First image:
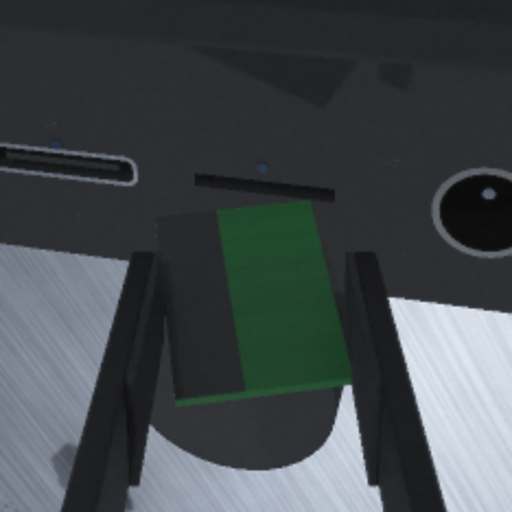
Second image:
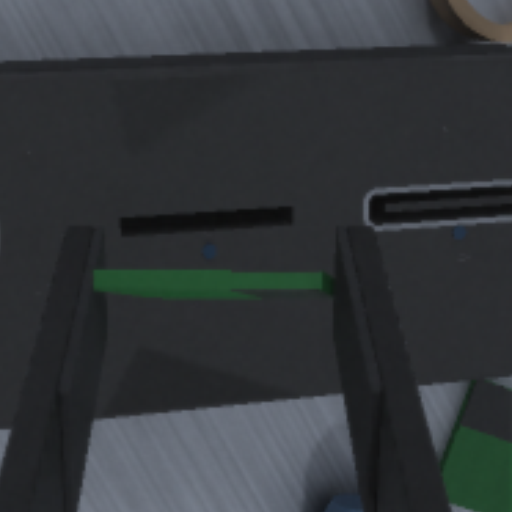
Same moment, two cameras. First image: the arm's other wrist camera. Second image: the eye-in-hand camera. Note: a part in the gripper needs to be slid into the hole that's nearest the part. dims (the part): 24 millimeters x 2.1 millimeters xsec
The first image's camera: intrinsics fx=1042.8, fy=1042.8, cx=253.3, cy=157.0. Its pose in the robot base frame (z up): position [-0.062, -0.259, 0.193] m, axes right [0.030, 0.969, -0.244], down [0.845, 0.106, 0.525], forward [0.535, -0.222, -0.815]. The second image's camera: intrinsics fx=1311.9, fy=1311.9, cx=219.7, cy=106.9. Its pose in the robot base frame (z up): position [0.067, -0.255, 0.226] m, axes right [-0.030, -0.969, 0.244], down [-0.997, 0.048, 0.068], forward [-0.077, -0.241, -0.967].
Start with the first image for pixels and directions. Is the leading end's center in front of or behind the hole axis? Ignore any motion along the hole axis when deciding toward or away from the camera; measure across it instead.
In front
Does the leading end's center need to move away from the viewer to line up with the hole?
Yes
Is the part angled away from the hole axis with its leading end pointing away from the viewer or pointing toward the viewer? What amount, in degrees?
Toward, 6 degrees
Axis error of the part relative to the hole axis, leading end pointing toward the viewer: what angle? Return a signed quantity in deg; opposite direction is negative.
6
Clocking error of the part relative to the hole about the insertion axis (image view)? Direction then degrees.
CW 3 deg
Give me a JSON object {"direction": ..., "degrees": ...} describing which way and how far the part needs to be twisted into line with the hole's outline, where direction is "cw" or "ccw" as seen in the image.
{"direction": "ccw", "degrees": 3}
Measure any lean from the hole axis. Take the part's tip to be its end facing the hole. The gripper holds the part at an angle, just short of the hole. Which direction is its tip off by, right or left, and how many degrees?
Left, 26 degrees
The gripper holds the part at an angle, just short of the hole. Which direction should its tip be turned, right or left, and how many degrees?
Right, 26 degrees
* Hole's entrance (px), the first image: (263, 187)
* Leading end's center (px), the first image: (232, 212)
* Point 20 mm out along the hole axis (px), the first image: (232, 258)
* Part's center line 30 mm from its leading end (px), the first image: (262, 379)
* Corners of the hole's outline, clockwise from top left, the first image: (194, 173), (334, 189), (334, 202), (195, 185)
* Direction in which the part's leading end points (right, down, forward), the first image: [-0.15, -0.72, 0.68]
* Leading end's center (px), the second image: (245, 290)
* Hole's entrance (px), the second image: (208, 221)
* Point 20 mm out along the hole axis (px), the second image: (246, 245)
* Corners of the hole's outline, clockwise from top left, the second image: (120, 217), (292, 206), (293, 224), (120, 237)
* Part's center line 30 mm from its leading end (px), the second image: (208, 281)
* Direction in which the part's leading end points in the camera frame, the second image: [0.15, 0.17, 0.97]
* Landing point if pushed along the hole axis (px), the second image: (214, 266)
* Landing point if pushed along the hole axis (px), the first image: (258, 155)
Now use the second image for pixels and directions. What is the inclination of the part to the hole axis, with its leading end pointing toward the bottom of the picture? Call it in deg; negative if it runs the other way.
14
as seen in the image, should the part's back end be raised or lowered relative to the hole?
it should be lowered.
